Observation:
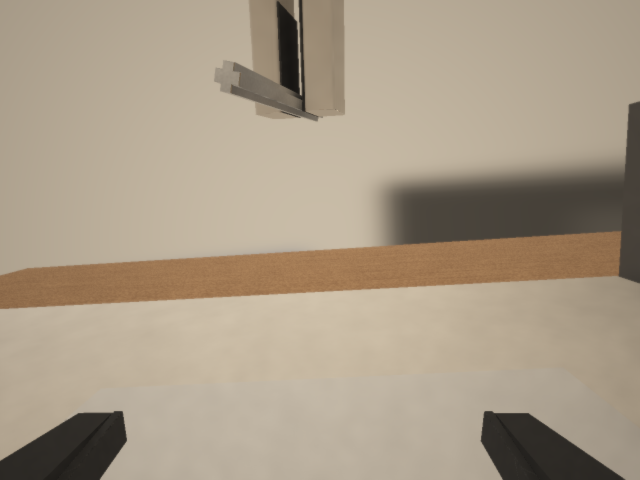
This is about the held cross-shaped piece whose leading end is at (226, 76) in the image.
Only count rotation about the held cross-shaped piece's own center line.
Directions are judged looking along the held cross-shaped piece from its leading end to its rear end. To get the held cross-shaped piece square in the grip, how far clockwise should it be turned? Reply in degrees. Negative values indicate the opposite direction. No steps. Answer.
-14

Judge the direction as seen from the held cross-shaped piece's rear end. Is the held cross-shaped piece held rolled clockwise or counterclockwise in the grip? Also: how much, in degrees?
Counterclockwise, 14°

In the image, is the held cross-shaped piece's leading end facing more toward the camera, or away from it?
Toward
